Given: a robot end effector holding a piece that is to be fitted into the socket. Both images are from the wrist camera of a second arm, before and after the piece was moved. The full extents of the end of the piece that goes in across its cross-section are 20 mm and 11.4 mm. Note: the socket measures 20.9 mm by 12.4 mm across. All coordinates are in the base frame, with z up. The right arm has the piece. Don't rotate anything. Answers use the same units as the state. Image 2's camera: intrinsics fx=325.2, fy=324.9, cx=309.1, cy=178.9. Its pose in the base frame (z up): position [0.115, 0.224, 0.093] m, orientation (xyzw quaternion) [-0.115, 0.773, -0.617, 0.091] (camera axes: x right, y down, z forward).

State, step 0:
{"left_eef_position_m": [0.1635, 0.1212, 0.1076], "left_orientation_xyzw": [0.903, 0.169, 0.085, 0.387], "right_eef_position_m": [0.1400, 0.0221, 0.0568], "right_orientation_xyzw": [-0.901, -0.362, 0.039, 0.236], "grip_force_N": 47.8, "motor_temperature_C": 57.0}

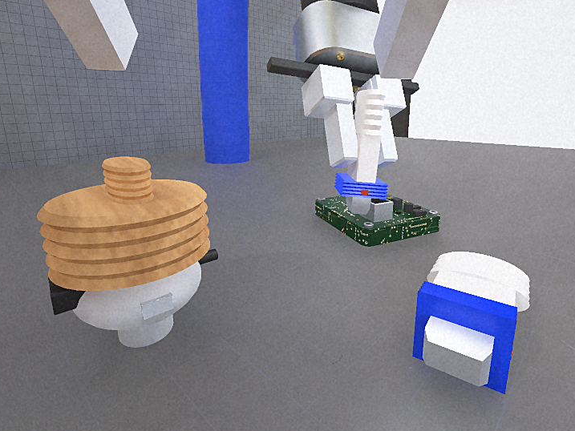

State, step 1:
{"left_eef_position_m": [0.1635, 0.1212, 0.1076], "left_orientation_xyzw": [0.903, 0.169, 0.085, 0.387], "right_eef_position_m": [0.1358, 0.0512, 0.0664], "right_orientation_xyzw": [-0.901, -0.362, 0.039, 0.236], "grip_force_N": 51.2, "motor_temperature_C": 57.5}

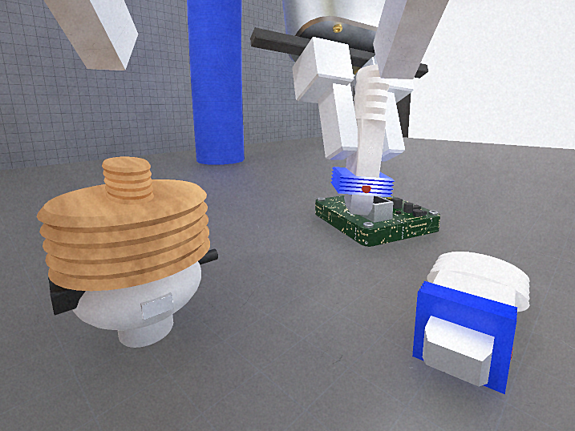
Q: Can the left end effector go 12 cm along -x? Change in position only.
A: [-0.1200, 0.0000, 0.0000]
